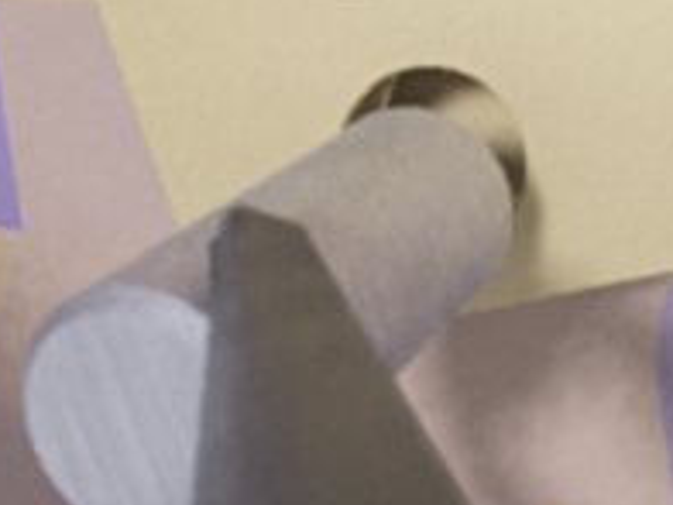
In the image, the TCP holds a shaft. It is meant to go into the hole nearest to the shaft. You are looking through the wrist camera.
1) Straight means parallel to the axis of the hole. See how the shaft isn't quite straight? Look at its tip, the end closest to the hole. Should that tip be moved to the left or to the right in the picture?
Left
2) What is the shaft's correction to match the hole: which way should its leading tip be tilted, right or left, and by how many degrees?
Left, 3.7 degrees
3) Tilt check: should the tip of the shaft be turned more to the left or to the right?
left
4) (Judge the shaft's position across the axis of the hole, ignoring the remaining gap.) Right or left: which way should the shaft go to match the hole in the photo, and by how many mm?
Left, 3.0 mm
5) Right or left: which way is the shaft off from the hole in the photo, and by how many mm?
Right, 3.0 mm
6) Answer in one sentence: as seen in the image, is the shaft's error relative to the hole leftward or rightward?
Its error is rightward.
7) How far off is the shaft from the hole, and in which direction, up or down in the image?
1.2 mm down
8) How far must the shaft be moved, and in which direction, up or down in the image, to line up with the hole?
1.2 mm up
